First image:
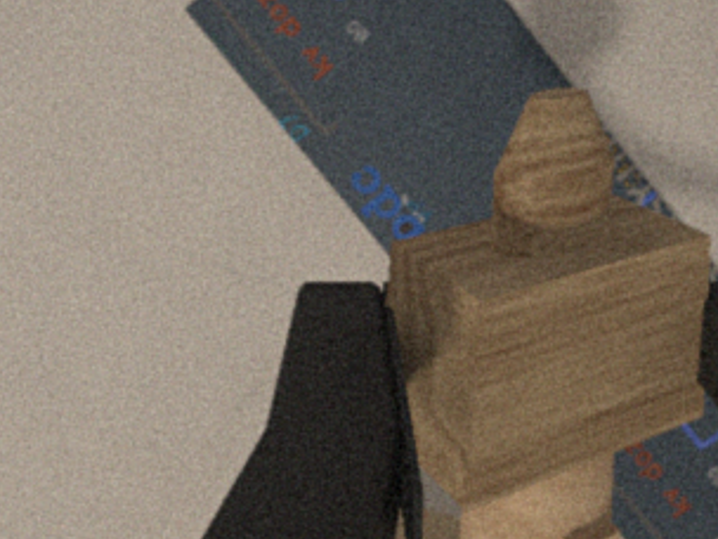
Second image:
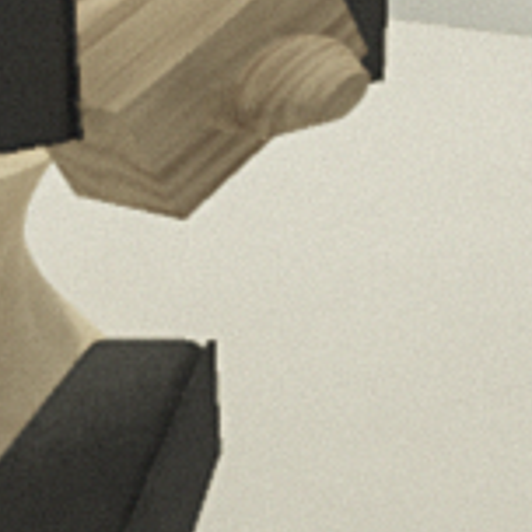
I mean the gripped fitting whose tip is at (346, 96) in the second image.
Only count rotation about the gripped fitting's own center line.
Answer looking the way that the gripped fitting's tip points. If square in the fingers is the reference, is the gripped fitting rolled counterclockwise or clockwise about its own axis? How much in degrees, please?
29° clockwise

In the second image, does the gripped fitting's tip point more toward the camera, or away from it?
Toward
